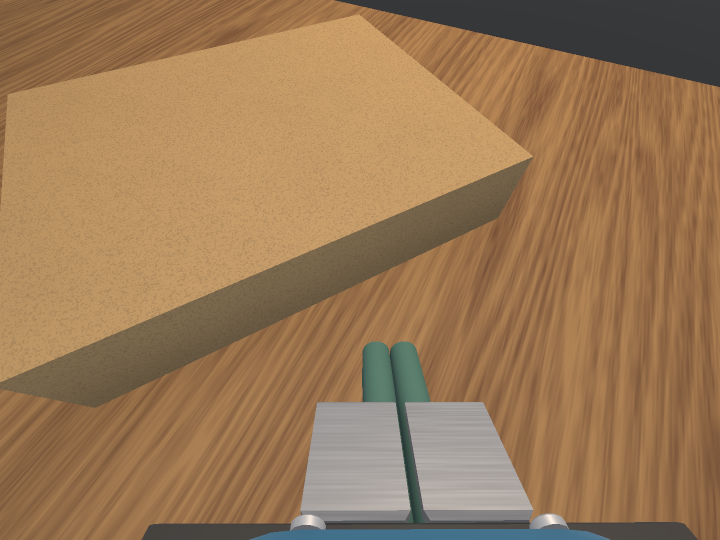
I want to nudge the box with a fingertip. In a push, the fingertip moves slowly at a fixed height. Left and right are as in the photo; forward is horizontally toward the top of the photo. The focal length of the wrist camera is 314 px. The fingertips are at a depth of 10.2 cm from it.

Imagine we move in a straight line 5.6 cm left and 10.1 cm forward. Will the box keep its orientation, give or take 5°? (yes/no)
yes

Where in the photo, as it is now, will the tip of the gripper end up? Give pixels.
(265, 156)

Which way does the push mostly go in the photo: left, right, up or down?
up

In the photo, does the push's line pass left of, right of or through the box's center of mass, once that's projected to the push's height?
Through it
